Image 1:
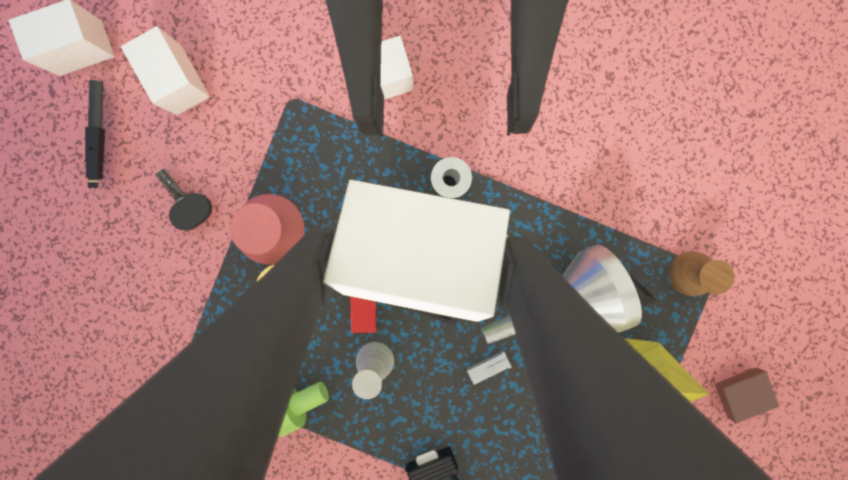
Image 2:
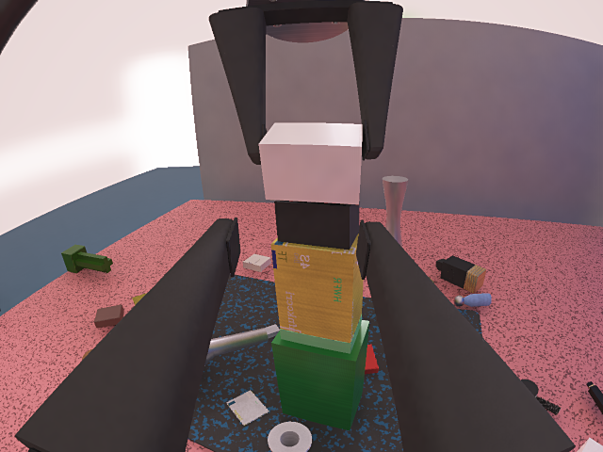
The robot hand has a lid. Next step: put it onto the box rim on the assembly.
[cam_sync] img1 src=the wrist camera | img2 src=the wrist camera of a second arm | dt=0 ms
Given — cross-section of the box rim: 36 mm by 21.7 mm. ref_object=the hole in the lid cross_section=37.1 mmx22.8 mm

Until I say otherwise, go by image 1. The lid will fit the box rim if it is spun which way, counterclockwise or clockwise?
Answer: clockwise

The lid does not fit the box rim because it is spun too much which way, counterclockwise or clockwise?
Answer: counterclockwise

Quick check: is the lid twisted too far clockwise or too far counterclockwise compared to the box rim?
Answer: counterclockwise

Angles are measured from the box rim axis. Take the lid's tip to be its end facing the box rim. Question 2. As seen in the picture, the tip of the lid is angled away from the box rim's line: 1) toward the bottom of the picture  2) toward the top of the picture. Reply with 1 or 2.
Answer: 1

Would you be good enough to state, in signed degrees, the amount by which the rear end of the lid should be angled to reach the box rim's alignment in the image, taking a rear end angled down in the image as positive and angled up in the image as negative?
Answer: +15°

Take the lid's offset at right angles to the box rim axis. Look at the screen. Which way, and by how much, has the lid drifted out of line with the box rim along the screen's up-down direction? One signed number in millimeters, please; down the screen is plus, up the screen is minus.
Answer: -3.5 mm

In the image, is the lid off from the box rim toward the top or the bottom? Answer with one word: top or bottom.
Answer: top

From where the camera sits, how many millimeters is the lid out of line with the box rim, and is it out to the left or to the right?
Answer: 1.1 mm, to the right

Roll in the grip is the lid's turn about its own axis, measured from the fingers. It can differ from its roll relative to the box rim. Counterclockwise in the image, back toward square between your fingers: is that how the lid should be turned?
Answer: Yes

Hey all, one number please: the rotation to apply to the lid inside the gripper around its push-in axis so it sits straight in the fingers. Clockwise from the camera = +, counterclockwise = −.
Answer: -10°
